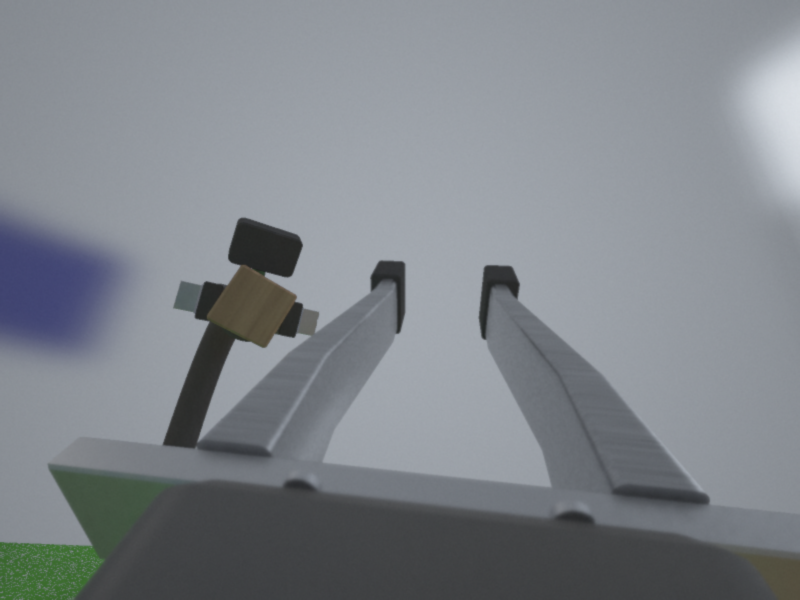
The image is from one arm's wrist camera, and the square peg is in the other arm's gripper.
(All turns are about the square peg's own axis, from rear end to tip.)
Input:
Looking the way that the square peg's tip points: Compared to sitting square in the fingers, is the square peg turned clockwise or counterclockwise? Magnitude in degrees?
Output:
17° counterclockwise
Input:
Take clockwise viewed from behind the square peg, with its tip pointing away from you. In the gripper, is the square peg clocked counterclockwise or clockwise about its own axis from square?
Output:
Counterclockwise
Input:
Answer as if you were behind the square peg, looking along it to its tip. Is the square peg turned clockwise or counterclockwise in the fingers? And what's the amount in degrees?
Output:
17° counterclockwise
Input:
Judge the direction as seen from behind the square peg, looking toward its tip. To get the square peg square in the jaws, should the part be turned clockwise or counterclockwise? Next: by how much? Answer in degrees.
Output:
17° clockwise
